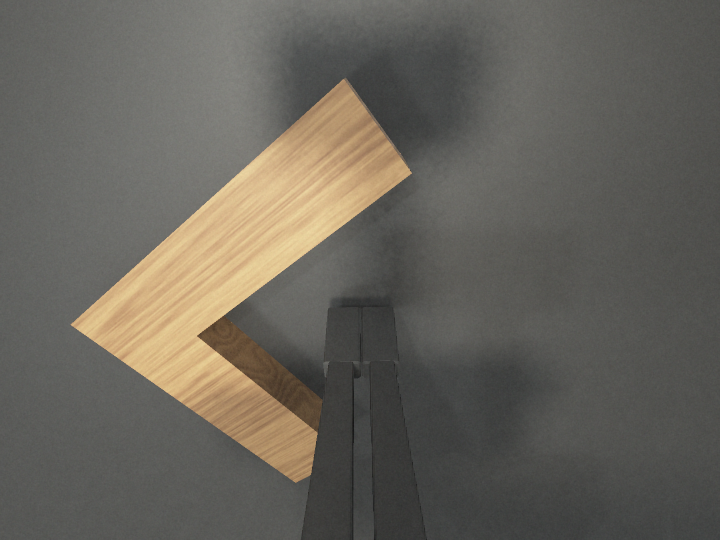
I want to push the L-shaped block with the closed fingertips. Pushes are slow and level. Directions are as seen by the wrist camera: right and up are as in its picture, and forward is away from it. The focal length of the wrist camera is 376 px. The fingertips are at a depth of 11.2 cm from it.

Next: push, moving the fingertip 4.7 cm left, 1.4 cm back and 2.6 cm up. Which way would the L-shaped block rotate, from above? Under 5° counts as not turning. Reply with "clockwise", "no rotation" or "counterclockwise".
counterclockwise

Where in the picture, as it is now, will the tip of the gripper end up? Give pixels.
(178, 222)

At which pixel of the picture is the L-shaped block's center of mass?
(244, 317)

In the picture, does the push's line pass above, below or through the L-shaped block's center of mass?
Above it

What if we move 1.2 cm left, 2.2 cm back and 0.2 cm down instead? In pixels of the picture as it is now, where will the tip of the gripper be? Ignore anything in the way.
(308, 335)

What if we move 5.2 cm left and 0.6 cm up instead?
(186, 293)

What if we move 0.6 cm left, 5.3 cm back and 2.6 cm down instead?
(323, 519)
